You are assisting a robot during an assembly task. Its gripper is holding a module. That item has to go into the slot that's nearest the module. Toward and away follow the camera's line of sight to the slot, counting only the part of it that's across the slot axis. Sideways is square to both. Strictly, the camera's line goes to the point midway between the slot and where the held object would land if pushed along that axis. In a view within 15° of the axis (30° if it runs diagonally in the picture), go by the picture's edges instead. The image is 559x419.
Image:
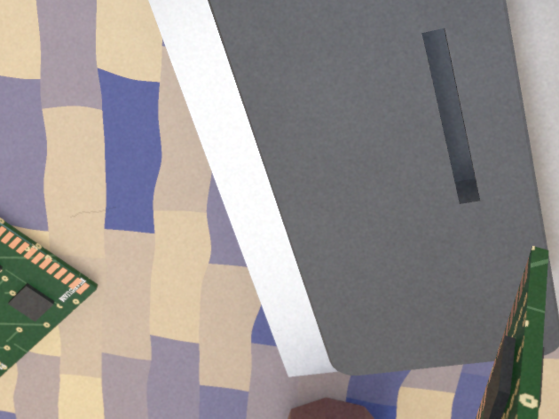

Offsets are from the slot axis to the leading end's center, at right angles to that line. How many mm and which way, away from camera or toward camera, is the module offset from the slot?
1.5 mm away from the camera.
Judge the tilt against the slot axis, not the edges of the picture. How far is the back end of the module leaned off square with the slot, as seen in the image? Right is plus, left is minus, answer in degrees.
-12.0°
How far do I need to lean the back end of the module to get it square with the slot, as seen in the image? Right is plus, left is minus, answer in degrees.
12.0°
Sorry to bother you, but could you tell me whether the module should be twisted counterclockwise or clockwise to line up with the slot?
Counterclockwise
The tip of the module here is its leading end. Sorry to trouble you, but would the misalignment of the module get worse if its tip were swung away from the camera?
Yes
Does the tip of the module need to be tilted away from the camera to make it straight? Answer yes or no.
no
